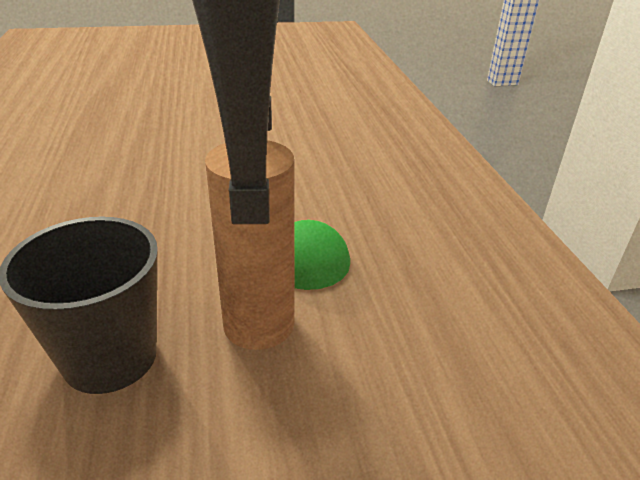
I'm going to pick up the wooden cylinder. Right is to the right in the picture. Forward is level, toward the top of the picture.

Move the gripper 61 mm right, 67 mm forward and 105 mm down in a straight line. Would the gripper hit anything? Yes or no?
No
